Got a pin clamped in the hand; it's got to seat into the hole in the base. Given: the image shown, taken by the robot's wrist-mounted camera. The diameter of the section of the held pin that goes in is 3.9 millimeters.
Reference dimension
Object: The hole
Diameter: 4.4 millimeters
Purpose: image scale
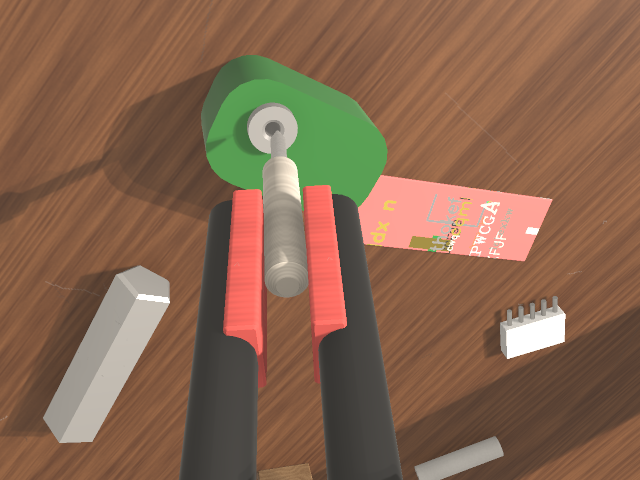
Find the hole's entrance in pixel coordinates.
(273, 130)
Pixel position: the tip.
(277, 131)
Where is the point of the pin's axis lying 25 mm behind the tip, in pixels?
(280, 176)
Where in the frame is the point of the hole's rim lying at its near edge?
(270, 123)
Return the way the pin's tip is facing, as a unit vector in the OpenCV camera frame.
[-0.08, -0.56, 0.83]
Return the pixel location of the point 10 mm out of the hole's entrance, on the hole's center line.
(278, 144)
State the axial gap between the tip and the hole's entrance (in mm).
7.1
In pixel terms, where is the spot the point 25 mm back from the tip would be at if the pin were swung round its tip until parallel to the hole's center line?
(294, 170)
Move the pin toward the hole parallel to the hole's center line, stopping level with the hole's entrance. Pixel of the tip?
(273, 121)
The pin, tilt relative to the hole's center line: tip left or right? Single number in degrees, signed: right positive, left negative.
8
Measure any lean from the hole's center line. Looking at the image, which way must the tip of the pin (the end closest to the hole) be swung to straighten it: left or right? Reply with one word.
left
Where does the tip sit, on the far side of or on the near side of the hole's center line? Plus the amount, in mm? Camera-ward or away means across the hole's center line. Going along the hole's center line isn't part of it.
2.4 mm to the near side
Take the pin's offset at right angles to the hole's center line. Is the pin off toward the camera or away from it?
toward
